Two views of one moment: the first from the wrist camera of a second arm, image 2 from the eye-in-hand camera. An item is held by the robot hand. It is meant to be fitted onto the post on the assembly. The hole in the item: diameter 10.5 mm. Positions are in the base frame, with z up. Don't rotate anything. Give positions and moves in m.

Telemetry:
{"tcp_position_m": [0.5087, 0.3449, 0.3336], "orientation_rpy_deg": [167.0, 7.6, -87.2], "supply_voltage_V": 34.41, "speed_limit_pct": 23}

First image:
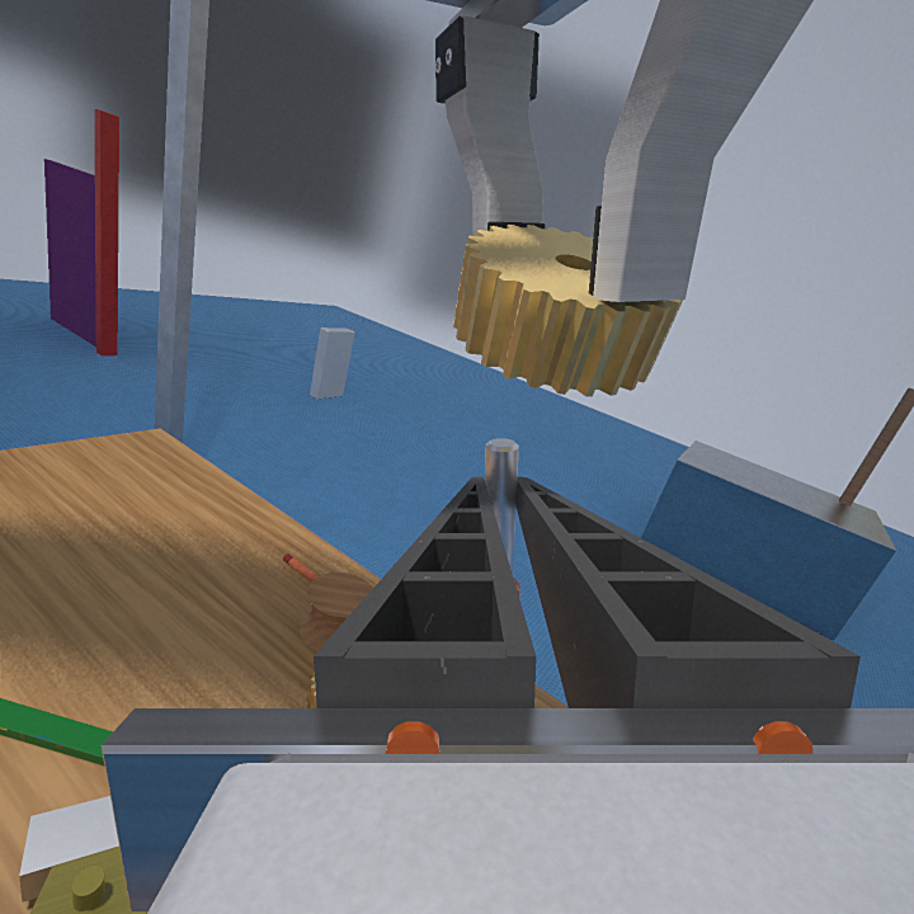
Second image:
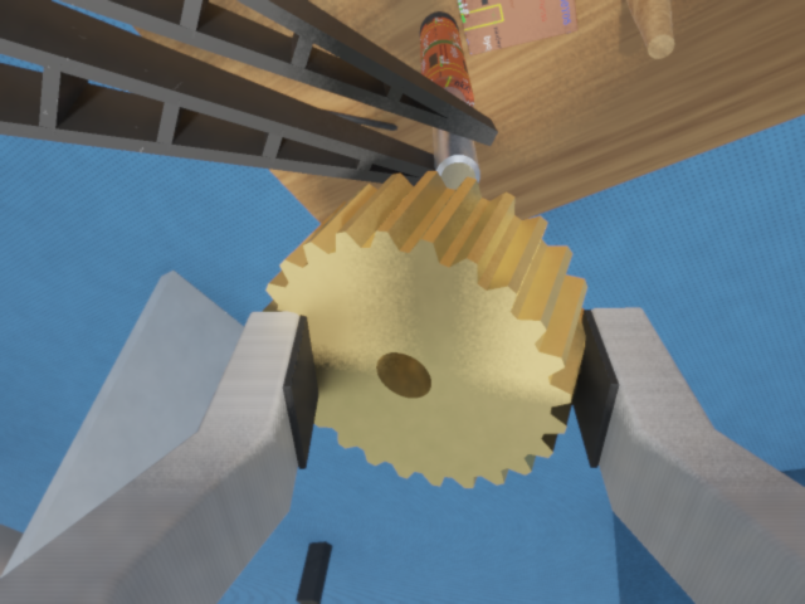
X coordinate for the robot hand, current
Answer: 0.5087
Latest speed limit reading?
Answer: 23%
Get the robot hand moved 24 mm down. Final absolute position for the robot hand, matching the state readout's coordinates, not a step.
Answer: [0.5087, 0.3449, 0.3096]
